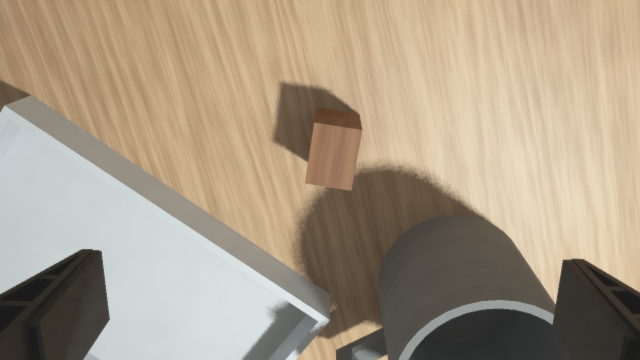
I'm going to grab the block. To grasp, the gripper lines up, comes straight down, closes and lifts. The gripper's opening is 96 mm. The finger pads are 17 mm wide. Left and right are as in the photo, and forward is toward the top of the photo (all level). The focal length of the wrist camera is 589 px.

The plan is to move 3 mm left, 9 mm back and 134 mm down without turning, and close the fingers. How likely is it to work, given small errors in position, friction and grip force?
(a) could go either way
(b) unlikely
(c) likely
c

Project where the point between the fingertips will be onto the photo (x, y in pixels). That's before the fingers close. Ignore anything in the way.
(326, 153)

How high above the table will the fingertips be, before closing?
28 mm

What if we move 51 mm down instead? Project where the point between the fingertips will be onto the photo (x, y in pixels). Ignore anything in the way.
(331, 203)
